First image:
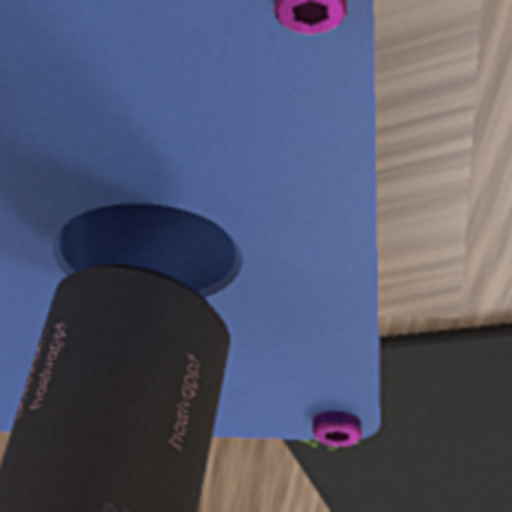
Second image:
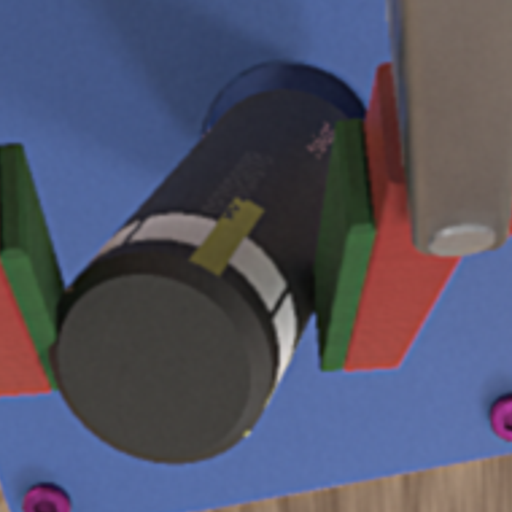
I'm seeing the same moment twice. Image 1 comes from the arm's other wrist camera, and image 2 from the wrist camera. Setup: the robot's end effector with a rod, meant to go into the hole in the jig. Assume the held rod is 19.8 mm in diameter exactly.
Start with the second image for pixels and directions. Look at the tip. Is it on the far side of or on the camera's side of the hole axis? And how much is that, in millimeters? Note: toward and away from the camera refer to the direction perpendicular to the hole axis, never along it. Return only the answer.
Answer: 0.8 mm to the far side
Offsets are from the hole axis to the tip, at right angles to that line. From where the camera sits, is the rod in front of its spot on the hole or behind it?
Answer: behind
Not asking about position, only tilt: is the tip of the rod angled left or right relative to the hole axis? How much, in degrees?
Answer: 11 degrees right
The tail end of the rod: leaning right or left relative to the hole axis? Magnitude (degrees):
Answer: 11 degrees left
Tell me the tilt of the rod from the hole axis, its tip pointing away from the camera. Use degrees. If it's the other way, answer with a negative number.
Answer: -1
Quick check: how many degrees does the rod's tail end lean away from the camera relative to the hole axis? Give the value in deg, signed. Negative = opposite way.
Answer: 1
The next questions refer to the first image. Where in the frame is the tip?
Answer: (143, 308)
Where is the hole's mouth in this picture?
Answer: (146, 256)
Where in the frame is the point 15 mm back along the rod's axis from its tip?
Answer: (110, 440)
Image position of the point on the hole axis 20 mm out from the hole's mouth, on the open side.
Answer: (139, 434)
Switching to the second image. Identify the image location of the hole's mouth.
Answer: (290, 148)
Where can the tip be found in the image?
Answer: (289, 170)
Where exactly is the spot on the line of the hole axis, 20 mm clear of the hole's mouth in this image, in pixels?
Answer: (286, 204)
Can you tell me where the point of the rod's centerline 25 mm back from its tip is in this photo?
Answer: (237, 246)
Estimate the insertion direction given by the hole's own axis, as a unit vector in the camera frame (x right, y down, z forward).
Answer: [0.06, -0.43, 0.90]
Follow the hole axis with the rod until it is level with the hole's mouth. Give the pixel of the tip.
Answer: (290, 155)
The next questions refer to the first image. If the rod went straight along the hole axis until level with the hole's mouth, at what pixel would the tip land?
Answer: (145, 260)
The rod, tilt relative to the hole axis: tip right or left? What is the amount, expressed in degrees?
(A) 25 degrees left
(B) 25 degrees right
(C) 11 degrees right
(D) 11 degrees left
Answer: C
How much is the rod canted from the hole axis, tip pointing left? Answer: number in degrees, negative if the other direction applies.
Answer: -11
